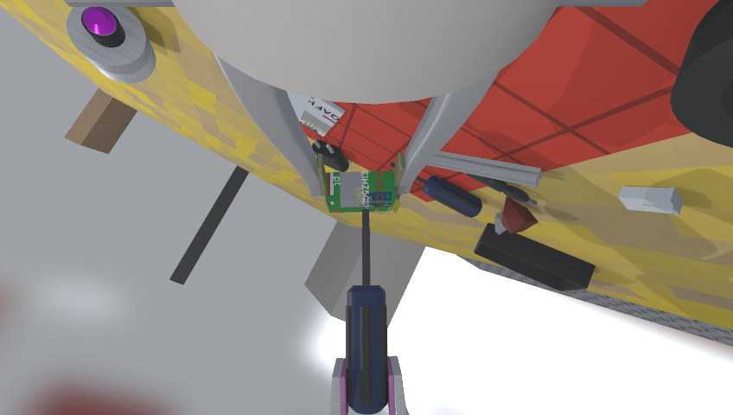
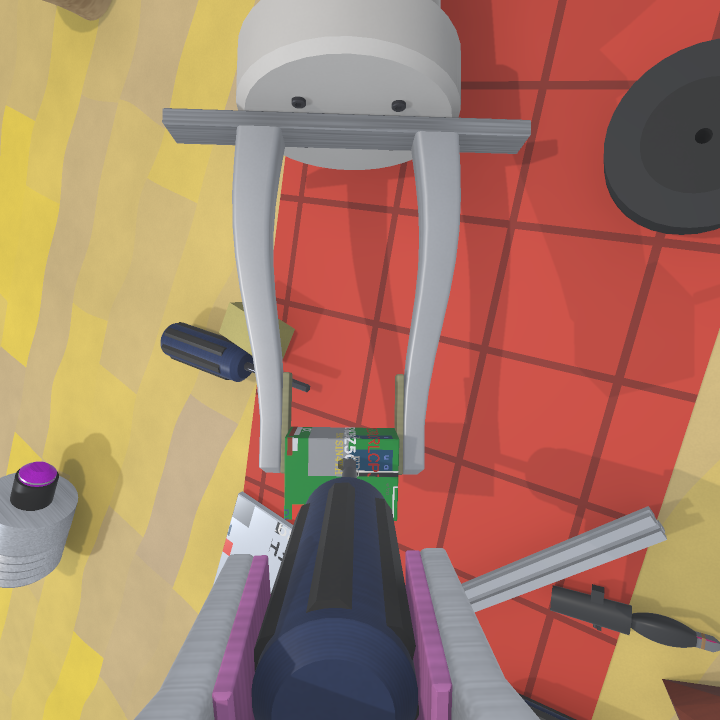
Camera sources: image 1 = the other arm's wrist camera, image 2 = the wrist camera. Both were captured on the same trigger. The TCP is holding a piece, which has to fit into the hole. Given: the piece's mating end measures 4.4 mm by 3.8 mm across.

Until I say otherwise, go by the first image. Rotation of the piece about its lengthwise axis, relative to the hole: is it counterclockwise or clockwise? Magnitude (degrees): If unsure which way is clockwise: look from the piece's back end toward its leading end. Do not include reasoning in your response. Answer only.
2° clockwise
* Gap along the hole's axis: 0.0028 m
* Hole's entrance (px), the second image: (344, 464)
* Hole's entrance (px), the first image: (361, 205)
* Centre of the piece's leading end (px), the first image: (365, 209)
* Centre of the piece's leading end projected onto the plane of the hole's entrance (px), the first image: (365, 204)
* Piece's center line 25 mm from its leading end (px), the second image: (348, 491)
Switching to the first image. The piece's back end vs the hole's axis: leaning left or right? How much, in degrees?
1° left
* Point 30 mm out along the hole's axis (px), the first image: (363, 259)
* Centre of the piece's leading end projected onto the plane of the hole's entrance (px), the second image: (350, 461)
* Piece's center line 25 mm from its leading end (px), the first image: (366, 254)
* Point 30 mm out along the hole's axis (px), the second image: (343, 497)
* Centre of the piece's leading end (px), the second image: (350, 464)
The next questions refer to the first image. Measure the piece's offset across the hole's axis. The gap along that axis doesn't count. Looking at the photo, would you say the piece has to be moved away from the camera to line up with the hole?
Yes
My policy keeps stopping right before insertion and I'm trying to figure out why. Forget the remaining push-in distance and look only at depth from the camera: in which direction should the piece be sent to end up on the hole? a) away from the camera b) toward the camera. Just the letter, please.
a
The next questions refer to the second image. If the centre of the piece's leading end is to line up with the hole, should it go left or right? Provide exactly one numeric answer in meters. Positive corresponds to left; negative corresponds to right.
0.0020
